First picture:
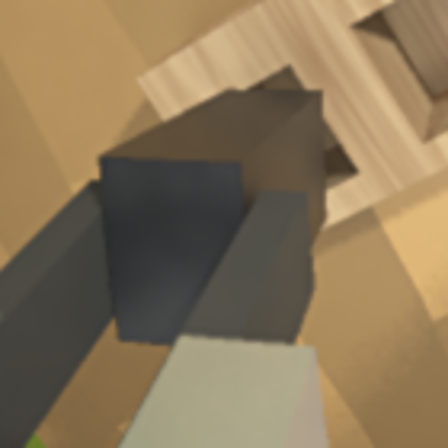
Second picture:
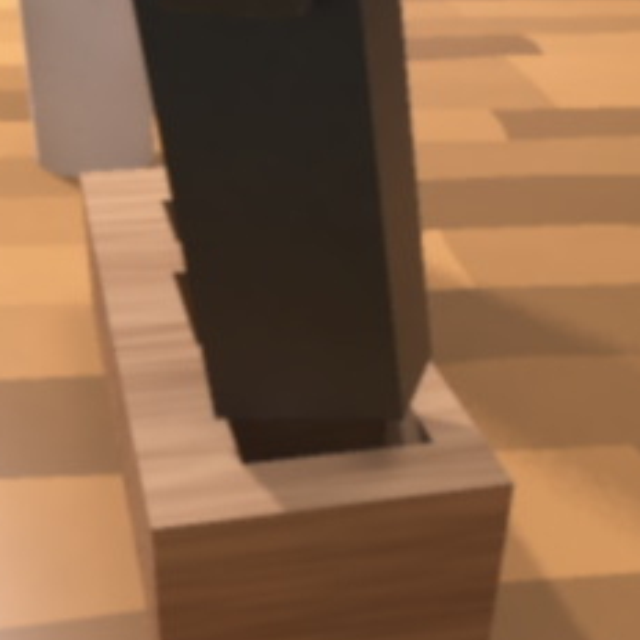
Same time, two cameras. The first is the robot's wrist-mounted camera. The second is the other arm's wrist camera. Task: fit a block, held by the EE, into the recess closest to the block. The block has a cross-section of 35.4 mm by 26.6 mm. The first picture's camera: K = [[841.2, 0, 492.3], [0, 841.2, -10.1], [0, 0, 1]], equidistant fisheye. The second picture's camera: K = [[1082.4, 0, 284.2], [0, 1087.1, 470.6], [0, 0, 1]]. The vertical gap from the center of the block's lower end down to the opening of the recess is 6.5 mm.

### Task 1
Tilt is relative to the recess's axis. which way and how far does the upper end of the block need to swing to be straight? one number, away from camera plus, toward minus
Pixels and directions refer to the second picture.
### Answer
-4.6°
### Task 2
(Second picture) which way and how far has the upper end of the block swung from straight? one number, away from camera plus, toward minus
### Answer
+4.6°
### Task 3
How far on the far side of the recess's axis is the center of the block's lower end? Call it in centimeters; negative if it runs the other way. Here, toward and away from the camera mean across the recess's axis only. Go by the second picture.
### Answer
-0.1
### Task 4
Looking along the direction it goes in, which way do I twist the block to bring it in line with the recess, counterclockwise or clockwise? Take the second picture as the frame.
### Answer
Twist it 29.7° counterclockwise.
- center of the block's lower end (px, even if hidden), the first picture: (277, 153)
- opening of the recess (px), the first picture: (285, 141)
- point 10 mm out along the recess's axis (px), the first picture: (276, 155)
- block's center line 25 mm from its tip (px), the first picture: (254, 176)
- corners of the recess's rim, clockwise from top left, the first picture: (210, 108), (289, 63), (361, 173), (281, 213)
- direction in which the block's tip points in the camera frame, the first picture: [-0.03, -0.03, 1.00]
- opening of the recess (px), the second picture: (321, 415)
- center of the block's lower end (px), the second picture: (326, 388)
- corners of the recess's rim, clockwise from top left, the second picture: (215, 389), (390, 371), (434, 443), (241, 465)
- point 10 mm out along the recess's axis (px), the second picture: (322, 369)
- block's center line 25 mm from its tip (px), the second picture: (308, 261)
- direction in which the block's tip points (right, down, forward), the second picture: [0.14, 0.86, 0.49]
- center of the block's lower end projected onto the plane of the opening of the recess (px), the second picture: (325, 418)
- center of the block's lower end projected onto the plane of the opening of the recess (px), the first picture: (282, 144)
